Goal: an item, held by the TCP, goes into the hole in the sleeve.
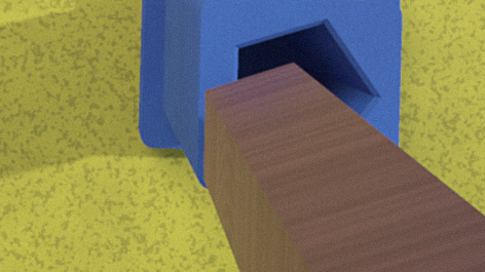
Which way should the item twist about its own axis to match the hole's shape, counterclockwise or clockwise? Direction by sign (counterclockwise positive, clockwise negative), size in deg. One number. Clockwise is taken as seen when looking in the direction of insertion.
-2
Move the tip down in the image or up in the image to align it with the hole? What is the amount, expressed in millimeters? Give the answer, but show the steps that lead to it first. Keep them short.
Tip at [267, 135], hole at [299, 95]
Gap along the axis ≈ 9.8 mm
Pushed straight in, it lands at [256, 124]
Its miss has a component of 29.0 px down in the image
Scale that way ≈ 4.64 px/mm
Offset = 29.0 / 4.64 = 6.2 mm
=> Up, 6.2 mm
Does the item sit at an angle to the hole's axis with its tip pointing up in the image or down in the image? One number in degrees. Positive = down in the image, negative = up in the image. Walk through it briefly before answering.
Tip at [267, 135]
30 mm back along its center line: [314, 198]
If it were straight, that would be at [315, 179]
The difference has a component of 19.6 px down in the image
At about 6.36 px/mm, that's 19.6 / 6.36 = 3.1 mm
Its rear end leans asin(3.1 / 30) = 6° that way, so its tip points up in the image
=> -6
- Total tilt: 6°
